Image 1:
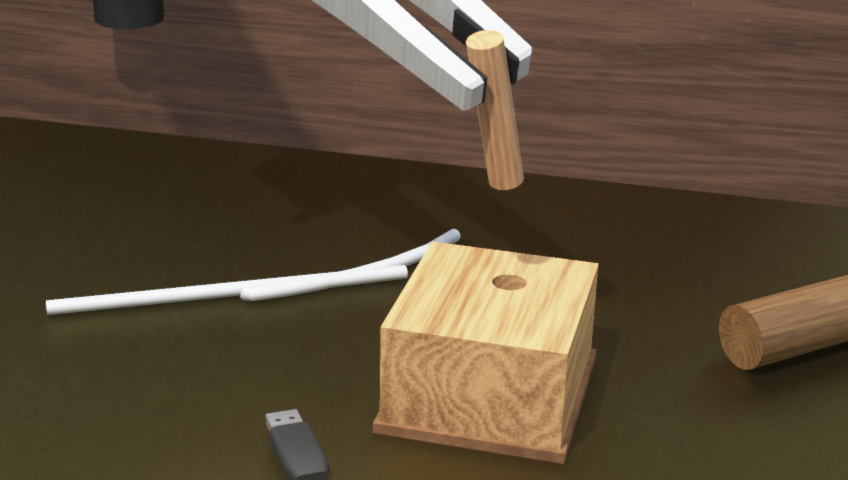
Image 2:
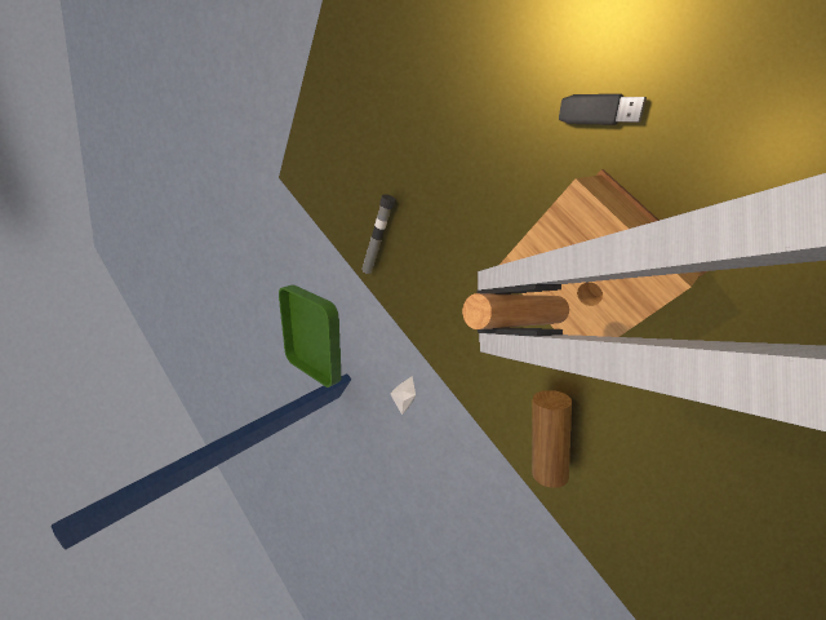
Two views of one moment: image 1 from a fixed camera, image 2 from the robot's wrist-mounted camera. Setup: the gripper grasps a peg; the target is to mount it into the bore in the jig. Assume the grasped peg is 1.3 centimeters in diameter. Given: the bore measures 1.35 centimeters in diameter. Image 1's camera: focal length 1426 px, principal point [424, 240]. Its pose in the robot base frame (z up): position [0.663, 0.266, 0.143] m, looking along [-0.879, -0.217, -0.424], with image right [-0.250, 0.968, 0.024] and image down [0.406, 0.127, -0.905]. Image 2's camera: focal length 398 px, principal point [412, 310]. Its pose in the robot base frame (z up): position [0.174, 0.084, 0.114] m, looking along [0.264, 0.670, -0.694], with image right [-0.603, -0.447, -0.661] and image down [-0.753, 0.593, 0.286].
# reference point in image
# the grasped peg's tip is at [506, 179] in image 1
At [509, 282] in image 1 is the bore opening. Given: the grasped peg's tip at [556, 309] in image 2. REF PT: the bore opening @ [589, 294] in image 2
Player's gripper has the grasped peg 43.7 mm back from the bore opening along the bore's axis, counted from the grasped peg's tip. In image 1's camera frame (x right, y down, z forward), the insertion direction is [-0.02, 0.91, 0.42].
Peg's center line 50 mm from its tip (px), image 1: [488, 63]
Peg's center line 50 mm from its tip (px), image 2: [492, 311]
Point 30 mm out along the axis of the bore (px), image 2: [568, 309]
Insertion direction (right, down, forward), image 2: [0.66, -0.29, 0.69]
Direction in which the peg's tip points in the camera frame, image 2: [0.73, -0.01, 0.68]
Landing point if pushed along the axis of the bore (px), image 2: [589, 286]
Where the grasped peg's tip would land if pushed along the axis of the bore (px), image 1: [500, 285]
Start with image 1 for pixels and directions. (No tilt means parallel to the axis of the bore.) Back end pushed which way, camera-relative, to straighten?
Away from the camera.
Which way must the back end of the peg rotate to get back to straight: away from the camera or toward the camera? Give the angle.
Away from the camera, 13°
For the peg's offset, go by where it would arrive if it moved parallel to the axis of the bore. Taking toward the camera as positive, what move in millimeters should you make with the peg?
-3 mm
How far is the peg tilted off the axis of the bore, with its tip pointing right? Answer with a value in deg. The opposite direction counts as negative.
10
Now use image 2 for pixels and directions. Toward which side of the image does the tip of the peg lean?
Right
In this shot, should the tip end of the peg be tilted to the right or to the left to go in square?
It should be tilted to the left.
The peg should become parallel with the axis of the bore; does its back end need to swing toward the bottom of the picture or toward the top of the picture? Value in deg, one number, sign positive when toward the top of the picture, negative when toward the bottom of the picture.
-14
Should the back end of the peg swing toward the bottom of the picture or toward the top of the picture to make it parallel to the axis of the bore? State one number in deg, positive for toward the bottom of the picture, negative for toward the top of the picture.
14
